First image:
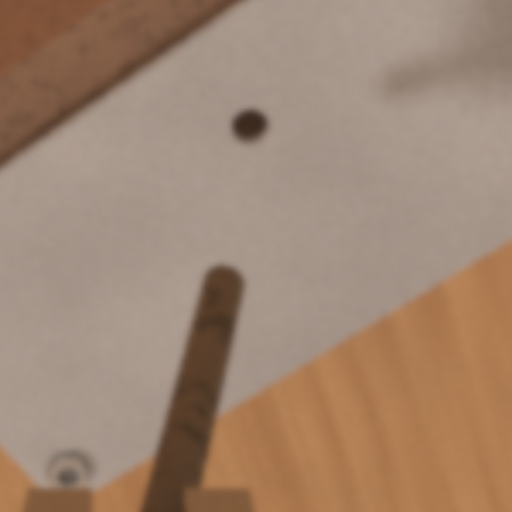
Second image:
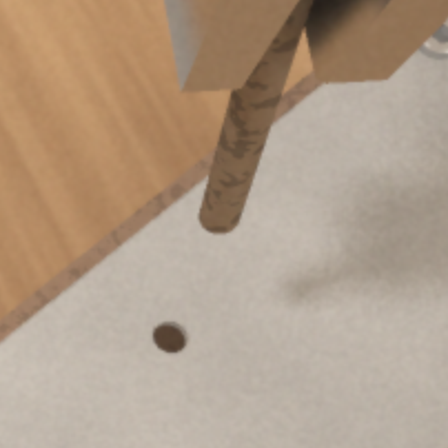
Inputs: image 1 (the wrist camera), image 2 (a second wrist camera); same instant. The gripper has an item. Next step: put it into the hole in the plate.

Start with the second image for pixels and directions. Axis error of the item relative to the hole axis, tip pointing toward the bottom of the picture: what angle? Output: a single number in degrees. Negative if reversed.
0
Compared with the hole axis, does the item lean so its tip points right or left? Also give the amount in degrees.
right, 11 degrees
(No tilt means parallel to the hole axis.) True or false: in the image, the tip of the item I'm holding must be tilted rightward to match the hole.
False
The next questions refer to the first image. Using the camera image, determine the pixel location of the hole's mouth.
(250, 127)
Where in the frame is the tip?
(224, 283)
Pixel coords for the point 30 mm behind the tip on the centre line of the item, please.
(176, 477)
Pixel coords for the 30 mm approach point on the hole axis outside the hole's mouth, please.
(273, 250)
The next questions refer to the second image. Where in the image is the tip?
(219, 216)
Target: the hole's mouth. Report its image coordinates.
(171, 336)
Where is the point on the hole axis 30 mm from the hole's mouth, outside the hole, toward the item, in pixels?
(250, 237)
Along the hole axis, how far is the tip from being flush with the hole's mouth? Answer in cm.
3.60 cm
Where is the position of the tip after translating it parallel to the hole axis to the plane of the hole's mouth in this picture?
(129, 339)
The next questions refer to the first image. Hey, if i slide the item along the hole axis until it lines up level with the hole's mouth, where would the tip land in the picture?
(205, 128)
